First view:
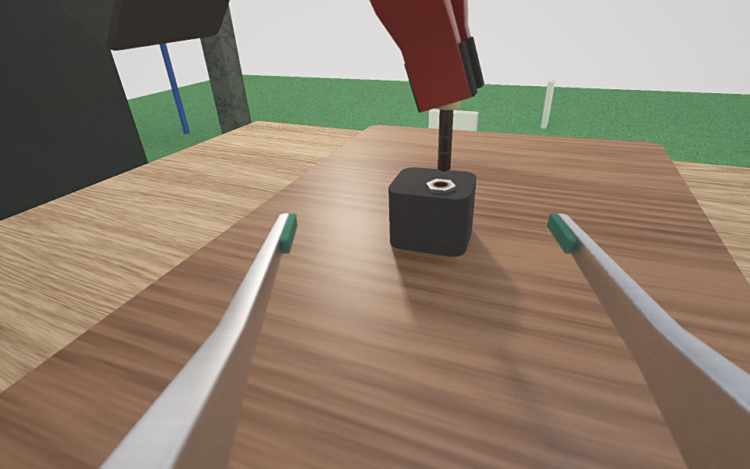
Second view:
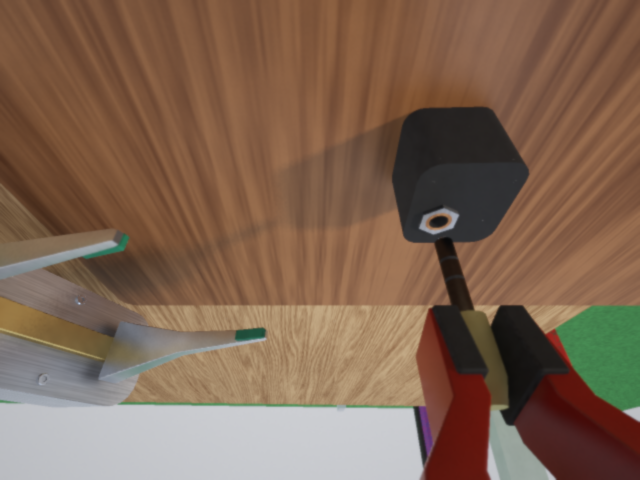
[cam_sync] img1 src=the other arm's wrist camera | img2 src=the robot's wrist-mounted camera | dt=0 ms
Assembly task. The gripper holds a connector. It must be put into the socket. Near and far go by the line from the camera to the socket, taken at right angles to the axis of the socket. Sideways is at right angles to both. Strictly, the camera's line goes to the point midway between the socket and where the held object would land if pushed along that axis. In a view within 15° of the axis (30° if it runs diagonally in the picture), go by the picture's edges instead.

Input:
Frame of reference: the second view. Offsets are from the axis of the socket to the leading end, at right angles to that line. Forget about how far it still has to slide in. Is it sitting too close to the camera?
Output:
No
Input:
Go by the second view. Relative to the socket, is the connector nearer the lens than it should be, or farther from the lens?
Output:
Farther
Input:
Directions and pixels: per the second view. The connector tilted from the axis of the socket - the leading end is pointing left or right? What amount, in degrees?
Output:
0°
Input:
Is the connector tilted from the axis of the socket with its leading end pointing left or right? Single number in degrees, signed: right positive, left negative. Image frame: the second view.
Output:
0
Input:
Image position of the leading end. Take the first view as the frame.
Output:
[443, 169]
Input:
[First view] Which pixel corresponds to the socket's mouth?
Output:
[440, 184]
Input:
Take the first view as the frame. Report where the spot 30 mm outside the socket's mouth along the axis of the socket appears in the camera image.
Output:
[443, 124]
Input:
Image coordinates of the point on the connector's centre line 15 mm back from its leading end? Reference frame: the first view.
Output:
[445, 139]
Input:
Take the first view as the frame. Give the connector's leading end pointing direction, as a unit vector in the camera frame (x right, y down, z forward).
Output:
[0.04, 0.87, 0.50]
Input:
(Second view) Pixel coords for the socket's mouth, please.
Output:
[438, 221]
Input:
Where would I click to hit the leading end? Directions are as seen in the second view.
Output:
[442, 240]
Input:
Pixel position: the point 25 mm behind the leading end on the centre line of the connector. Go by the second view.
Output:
[461, 303]
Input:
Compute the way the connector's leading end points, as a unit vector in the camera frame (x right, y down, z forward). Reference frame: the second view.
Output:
[0.00, -0.79, 0.61]
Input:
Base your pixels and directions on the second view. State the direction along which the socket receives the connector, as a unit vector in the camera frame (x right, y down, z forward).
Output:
[0.00, -0.79, 0.61]
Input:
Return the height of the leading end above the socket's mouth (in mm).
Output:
7.7
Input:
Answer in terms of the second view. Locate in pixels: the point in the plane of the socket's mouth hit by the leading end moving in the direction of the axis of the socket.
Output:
[437, 224]
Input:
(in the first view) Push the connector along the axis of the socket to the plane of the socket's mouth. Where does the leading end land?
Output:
[443, 184]
